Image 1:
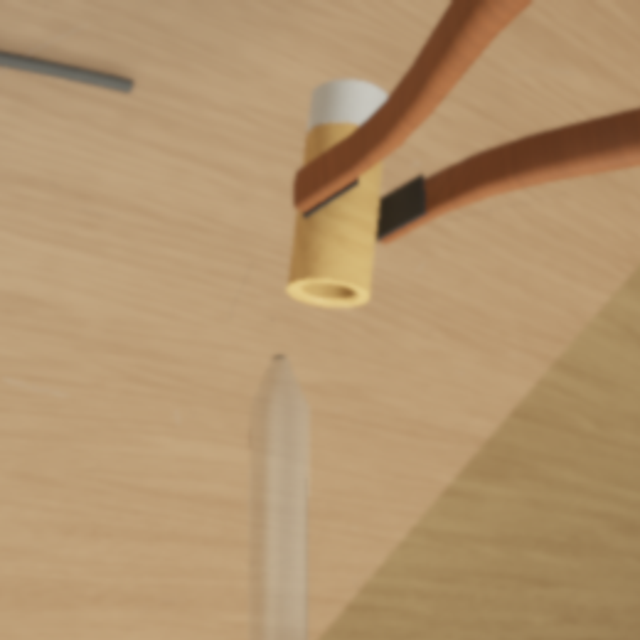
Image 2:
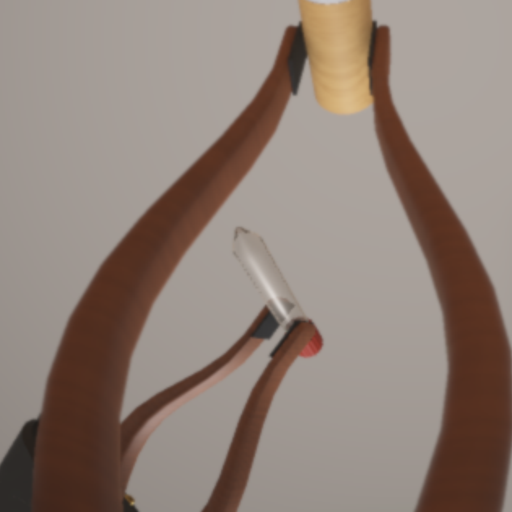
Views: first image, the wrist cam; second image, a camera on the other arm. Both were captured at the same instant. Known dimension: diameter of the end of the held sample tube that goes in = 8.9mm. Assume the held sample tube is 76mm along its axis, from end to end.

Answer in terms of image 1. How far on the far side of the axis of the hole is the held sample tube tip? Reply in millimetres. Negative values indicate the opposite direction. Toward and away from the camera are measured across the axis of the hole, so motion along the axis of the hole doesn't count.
-38.8
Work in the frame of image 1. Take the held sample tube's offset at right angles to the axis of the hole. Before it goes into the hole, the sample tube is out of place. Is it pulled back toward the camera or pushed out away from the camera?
Pulled back
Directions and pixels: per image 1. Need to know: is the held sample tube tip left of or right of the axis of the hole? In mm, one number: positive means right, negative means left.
-7.0
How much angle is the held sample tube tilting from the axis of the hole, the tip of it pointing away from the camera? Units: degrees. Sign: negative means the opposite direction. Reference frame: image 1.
-2.0
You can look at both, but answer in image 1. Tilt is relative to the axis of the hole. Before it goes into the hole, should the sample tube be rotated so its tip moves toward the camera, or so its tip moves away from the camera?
It should be rotated so its tip moves away from the camera.
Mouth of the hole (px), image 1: (328, 293)
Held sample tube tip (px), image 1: (280, 356)
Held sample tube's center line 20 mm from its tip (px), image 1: (278, 485)
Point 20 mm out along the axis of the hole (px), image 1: (318, 390)
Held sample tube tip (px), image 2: (238, 230)
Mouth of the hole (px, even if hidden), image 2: (346, 90)
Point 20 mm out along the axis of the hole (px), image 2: (353, 139)
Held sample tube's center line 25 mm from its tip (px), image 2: (265, 276)
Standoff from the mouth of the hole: 24.6 mm
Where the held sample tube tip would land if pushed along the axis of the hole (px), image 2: (215, 175)
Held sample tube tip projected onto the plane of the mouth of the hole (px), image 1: (296, 211)
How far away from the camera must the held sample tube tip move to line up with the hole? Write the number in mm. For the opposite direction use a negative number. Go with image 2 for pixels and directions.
+16.3
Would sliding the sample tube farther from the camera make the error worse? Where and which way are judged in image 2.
No
